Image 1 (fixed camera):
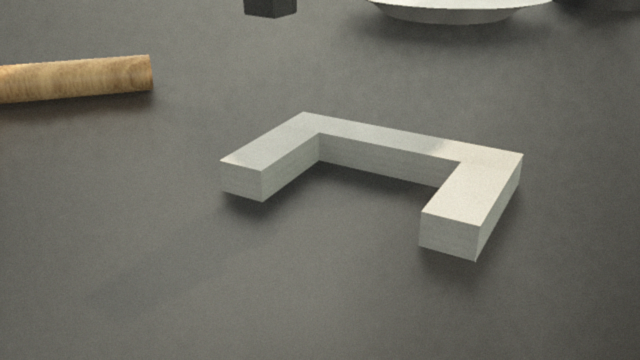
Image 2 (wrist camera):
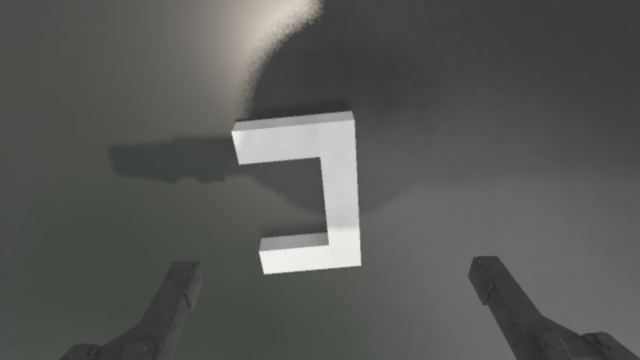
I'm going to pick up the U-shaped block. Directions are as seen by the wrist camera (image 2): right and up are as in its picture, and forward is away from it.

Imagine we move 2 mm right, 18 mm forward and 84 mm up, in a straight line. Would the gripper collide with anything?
No

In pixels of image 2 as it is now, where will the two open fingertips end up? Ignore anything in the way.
[219, 55] and [456, 55]
